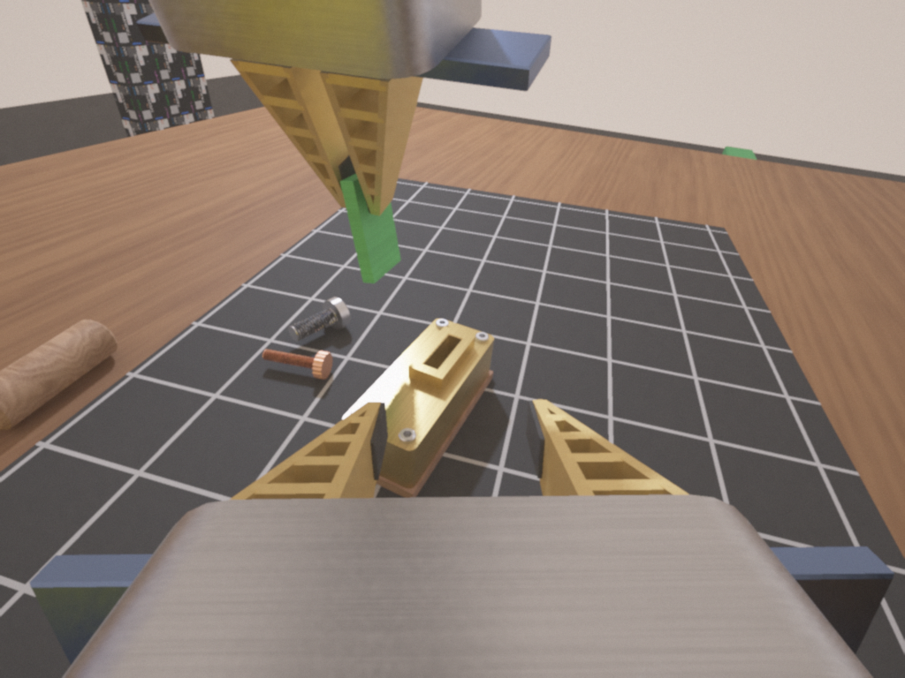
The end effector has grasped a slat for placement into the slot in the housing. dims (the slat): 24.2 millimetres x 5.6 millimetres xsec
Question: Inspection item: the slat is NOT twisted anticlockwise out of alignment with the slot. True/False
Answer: False
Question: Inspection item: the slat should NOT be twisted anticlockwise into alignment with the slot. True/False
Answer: True
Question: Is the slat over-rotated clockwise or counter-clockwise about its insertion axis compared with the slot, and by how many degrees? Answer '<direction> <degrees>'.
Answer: counter-clockwise 4
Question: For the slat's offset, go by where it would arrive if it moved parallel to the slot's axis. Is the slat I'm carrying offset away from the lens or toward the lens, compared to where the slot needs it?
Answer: It's offset away from the lens.
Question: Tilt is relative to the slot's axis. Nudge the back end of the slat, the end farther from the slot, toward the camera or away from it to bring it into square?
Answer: Toward the camera
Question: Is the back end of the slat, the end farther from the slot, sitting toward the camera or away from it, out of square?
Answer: Away from it
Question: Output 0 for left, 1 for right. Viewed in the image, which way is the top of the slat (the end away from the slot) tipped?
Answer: 0
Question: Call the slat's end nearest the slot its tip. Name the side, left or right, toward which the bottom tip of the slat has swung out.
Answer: right
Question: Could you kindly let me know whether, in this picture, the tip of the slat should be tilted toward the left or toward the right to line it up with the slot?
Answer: The tip should be tilted toward the left.
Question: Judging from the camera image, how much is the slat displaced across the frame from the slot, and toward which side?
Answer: 28 mm toward the left
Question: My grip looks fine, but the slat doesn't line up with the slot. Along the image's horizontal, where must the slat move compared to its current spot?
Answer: To the right of it.
